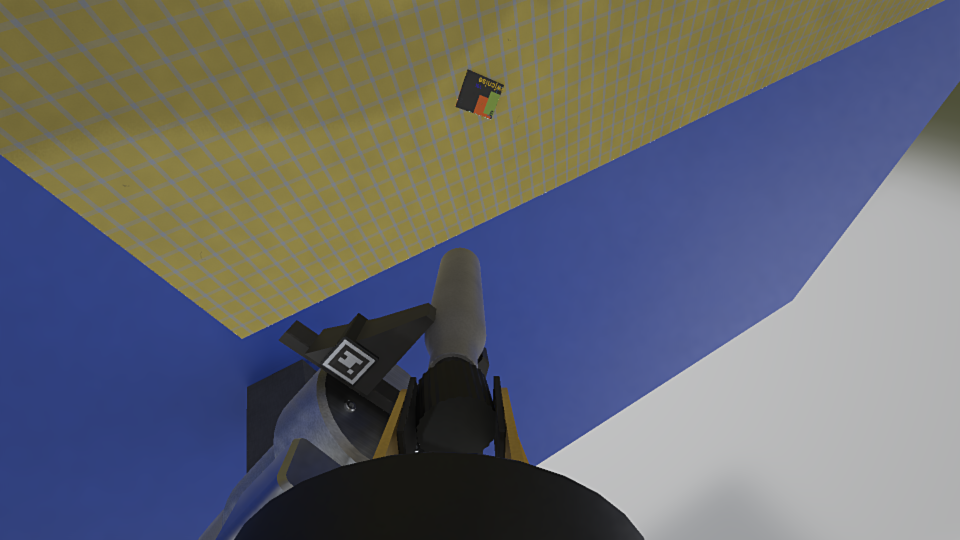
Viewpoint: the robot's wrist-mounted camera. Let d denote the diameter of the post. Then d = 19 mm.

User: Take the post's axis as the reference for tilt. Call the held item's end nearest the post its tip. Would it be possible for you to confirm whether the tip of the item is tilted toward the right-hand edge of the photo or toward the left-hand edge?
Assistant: It is tilted toward the left-hand edge.

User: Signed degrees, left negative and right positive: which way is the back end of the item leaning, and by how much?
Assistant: +8°
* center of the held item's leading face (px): (452, 390)
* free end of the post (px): (452, 374)
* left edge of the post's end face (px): (427, 373)
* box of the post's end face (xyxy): [427, 352, 478, 394]
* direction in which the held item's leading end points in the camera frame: [-0.18, -0.35, 0.92]

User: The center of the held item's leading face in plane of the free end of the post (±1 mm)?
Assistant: no
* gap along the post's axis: 8.6 mm
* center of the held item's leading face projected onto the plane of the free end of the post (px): (453, 374)
